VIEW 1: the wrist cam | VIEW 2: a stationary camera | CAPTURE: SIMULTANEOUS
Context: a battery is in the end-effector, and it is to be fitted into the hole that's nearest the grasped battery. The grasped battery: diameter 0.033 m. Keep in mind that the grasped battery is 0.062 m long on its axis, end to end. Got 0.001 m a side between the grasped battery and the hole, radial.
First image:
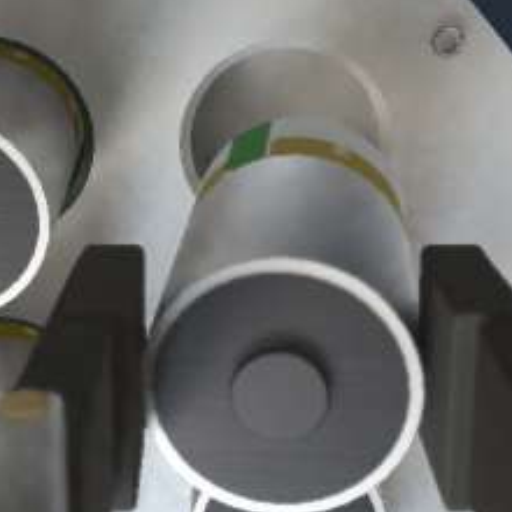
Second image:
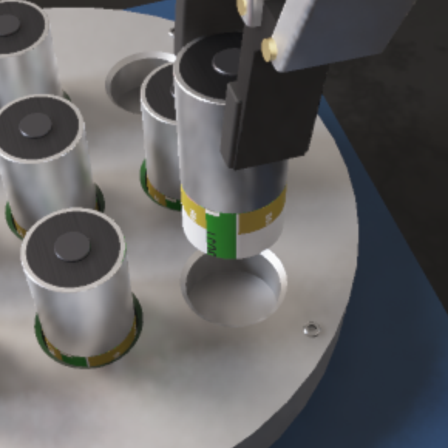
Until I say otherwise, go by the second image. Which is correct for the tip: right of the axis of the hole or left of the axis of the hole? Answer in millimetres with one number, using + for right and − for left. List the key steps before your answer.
Tip at (233, 221), hole at (233, 281)
Gap along the axis ≈ 36.1 mm
Pushed straight in, it lands at (230, 283)
Its miss has a component of 3.3 px left
Scale that way ≈ 2.75 px/mm
Offset = 3.3 / 2.75 = 1.2 mm
So: -1.2
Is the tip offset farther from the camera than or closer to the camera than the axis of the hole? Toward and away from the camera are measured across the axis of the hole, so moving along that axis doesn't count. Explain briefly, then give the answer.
The second image: tip at (233, 221), hole at (233, 281)
The first image: tip at (299, 217), hole at (285, 144)
Let g be the gap along the axis, d the offset away from the second image's camera, and s the offset to the right in the second image
s ≈ -1.2 mm
In the second image it looks 19.5 mm out along the axis: 0.56 g + 0.83 d = 19.5
In the first image it looks 11.8 mm out along the axis: 0.29 g - 0.53 d - 0.8 s = 11.8
Solving: g = 36.0 mm, d = -0.8 mm
So: Closer
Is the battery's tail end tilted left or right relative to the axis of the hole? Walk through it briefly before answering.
Tip at (233, 221)
50 mm back along its center line: (233, 97)
If it were straight, that would be at (239, 109)
The difference has a component of 6.3 px left
At about 3.6 px/mm, that's 6.3 / 3.6 = 1.8 mm
Its tail end leans asin(1.8 / 50) = 2° that way, so its tip points right
So: Left
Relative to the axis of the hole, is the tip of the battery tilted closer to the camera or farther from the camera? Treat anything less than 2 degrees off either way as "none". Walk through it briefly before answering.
Tip at (233, 221)
50 mm back along its center line: (233, 97)
If it were straight, that would be at (239, 109)
The difference has a component of 12.0 px farther from the camera
At about 2.58 px/mm, that's 12.0 / 2.58 = 4.7 mm
Its tail end leans asin(4.7 / 50) = 5° that way, so its tip points closer to the camera
So: Closer
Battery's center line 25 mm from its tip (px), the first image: (293, 276)
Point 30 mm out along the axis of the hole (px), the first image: (295, 196)
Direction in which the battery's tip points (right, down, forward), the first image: [0.10, -0.35, 0.93]
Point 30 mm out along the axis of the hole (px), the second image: (236, 231)
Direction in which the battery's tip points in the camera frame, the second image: [0.06, 0.60, 0.80]
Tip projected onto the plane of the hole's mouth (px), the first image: (287, 152)
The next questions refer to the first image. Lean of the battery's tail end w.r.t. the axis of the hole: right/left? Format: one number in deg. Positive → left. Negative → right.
6
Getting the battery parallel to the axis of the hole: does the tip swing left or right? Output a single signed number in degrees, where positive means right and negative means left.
-6
